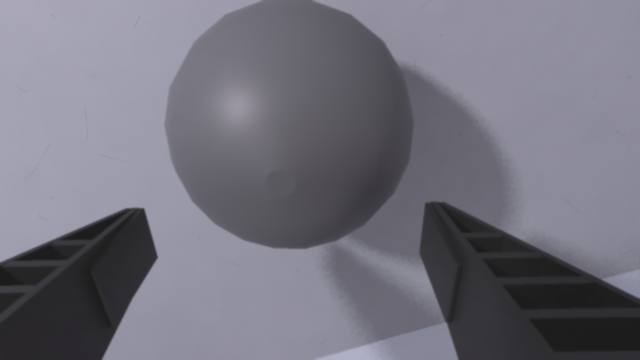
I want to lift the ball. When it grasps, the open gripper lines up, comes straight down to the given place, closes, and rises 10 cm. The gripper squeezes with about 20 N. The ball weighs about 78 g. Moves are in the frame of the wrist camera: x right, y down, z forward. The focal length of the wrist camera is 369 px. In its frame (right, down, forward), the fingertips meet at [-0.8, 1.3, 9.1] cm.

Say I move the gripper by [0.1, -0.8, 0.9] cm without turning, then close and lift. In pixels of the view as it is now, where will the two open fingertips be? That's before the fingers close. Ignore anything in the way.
[170, 199] and [415, 195]

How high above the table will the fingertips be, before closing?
3.8 cm

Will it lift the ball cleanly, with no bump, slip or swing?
Yes.

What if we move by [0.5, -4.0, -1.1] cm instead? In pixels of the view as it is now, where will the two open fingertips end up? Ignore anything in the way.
[151, 59] and [458, 51]

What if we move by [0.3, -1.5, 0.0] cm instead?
[163, 173] and [433, 168]

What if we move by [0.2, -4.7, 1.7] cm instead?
[185, 66] and [413, 60]

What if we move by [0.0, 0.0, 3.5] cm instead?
[198, 218] and [393, 214]
